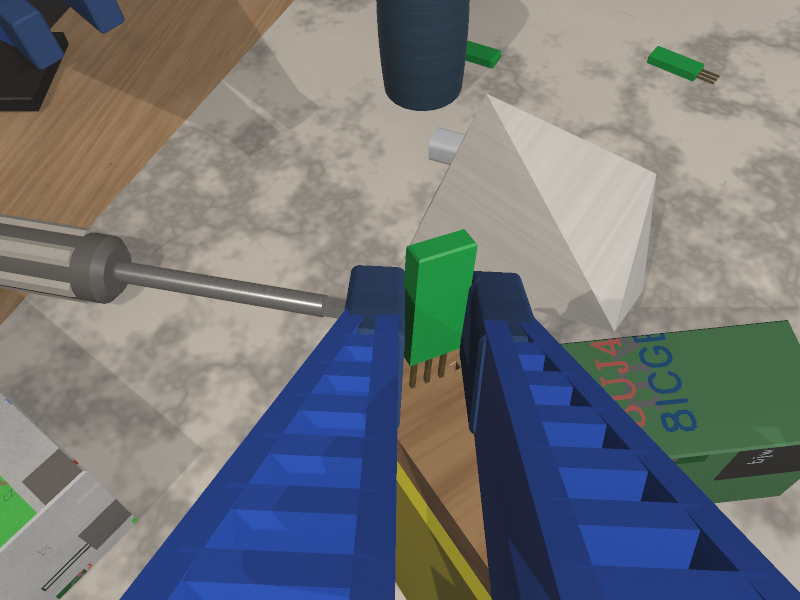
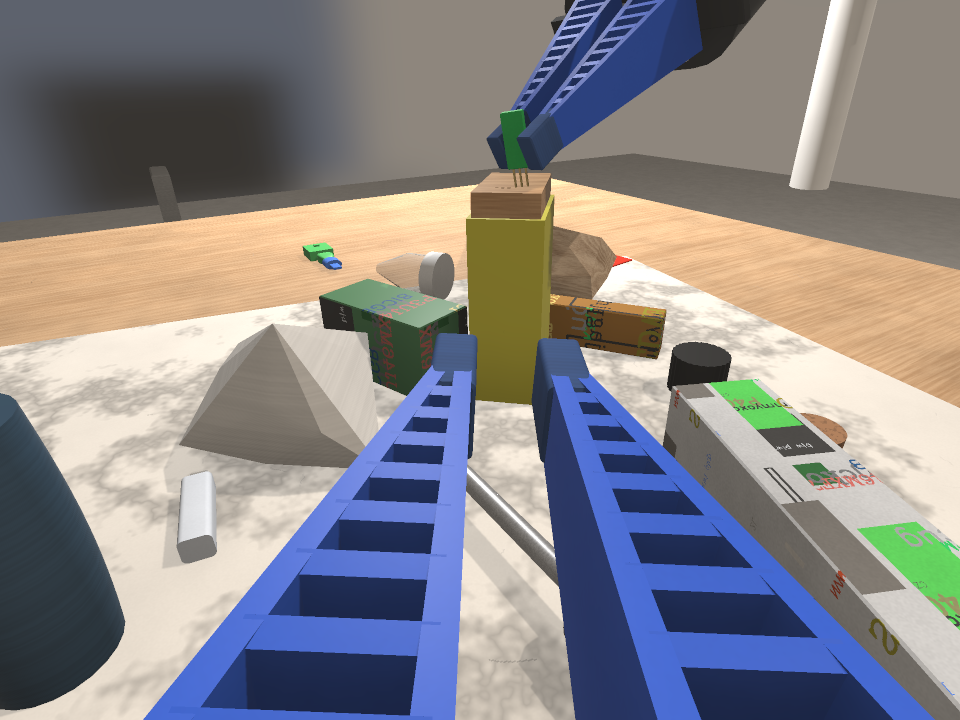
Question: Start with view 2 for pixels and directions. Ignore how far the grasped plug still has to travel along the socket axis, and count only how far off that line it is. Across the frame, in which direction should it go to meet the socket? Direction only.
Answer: left
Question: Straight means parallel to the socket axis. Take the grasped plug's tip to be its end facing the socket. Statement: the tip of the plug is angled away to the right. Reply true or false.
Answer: true
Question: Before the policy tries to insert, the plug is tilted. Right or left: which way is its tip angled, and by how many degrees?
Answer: Right, 9 degrees
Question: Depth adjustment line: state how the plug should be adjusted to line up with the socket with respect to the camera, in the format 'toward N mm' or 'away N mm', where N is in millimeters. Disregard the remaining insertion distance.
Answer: away 1 mm
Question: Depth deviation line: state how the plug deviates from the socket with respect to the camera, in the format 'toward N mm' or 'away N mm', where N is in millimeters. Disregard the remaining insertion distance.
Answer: toward 1 mm
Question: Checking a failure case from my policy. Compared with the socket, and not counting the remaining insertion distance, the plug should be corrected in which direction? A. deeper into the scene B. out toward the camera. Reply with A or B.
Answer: A
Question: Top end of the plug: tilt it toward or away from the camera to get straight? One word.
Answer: away
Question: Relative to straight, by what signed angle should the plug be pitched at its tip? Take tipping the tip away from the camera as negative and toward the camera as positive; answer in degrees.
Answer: +4°
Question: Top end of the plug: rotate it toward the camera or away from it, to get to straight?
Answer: Away
